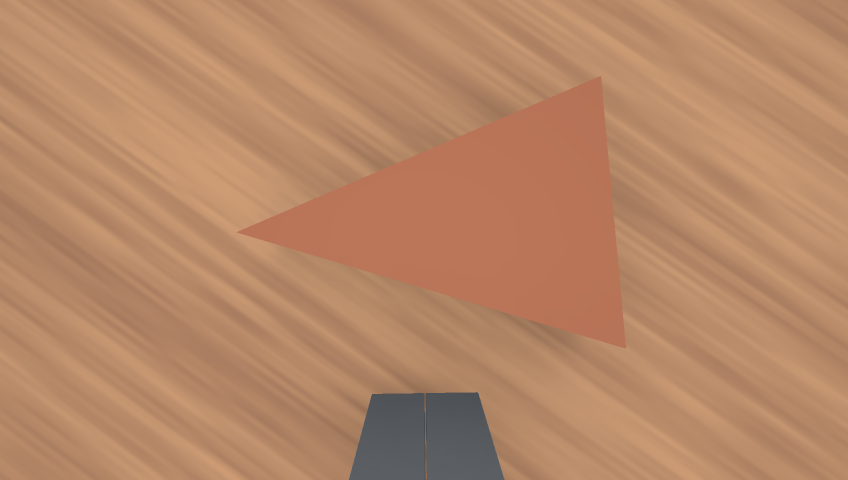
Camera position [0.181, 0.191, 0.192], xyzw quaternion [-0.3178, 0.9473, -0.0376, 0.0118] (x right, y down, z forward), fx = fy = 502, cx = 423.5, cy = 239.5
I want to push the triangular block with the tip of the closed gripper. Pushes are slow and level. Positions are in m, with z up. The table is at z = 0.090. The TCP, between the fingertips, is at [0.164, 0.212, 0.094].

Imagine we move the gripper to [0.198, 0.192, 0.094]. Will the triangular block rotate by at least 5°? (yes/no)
yes

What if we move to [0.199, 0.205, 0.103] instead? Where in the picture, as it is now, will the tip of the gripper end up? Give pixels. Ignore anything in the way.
[293, 283]
